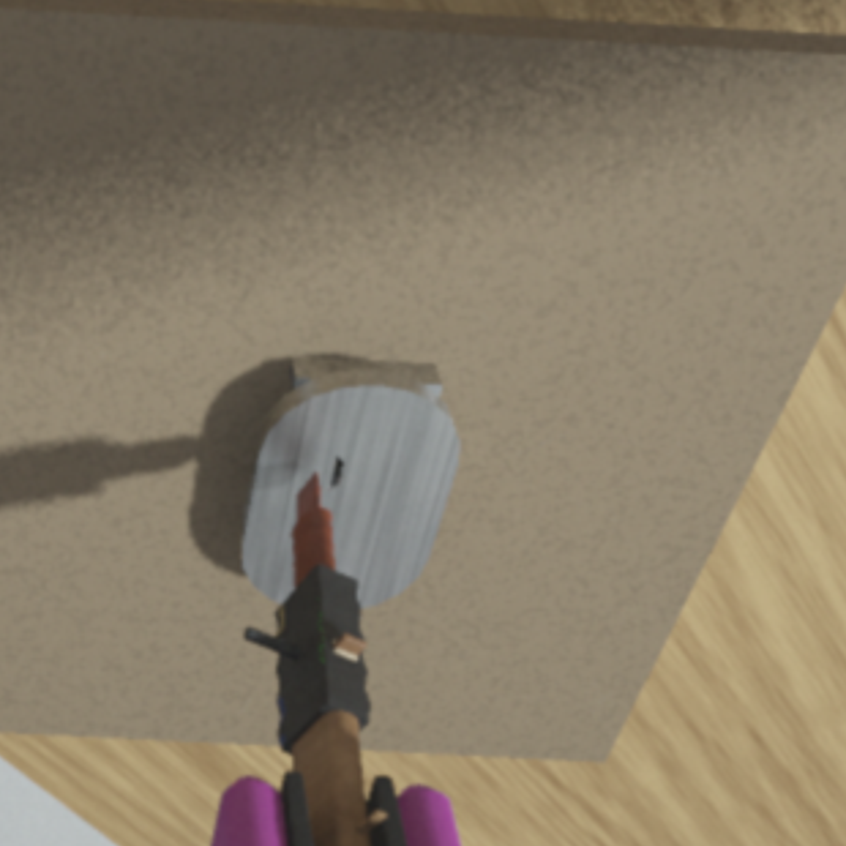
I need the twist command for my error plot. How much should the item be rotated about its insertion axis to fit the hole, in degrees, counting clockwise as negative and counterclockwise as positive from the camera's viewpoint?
21°
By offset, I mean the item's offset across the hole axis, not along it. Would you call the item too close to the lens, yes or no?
Yes
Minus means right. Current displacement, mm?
3.8 mm
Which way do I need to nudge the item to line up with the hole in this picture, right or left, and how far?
Right, 3.8 mm
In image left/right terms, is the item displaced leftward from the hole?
Yes
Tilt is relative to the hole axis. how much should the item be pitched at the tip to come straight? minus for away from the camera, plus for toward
+2°
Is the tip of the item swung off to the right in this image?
Yes.
